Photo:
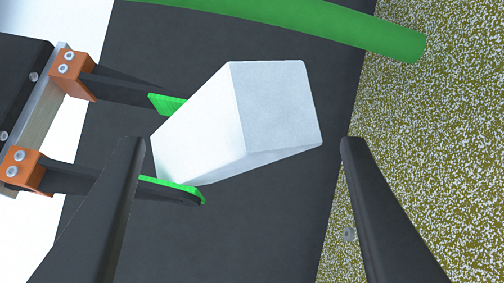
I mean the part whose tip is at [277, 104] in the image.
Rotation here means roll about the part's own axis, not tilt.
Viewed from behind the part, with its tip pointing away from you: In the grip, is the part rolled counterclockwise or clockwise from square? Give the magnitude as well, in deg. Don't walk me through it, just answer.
29° clockwise
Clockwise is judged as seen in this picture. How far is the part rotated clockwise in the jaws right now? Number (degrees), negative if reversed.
-29
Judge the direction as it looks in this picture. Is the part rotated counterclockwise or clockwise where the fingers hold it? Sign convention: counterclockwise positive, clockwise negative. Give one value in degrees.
29
